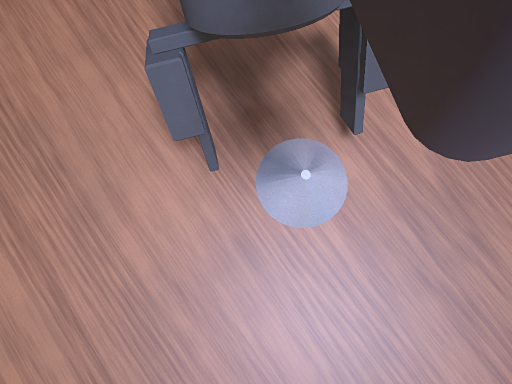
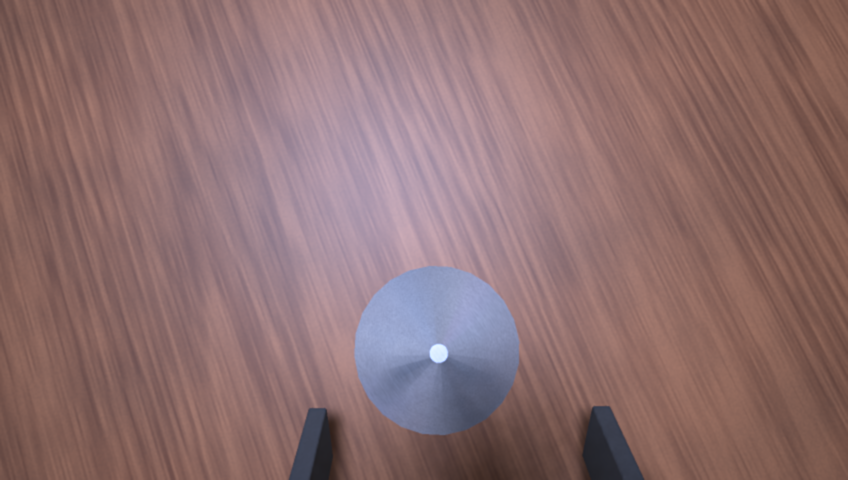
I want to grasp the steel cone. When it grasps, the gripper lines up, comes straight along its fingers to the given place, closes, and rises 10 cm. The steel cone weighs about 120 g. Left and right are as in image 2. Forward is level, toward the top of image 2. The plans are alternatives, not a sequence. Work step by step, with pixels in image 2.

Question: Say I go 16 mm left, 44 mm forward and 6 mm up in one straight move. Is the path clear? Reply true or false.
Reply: Path of the gripper's tip: [458, 430] to [404, 281]
Height above the table: 10 mm to 16 mm
Nothing is in the way.
Answer: true

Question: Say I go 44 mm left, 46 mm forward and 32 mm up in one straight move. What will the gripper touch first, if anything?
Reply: Path of the gripper's tip: [458, 430] to [283, 264]
Height above the table: 10 mm to 42 mm
Nothing is in the way.
Answer: Nothing
